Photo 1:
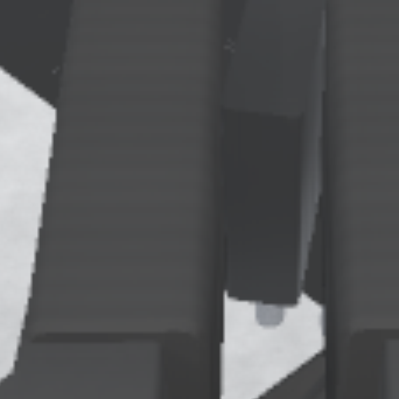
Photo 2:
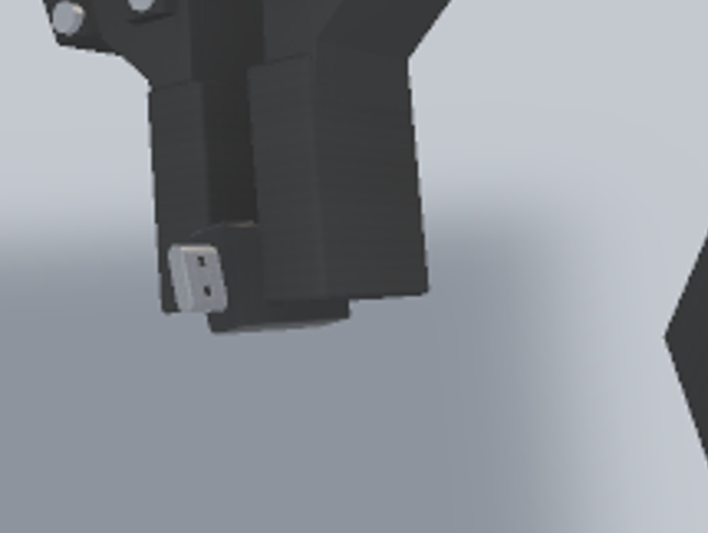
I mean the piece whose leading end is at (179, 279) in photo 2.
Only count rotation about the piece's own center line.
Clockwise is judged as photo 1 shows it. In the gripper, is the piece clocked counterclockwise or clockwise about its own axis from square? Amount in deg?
Clockwise, 10°
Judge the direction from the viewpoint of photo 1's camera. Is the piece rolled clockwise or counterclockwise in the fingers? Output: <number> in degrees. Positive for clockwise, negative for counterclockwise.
10
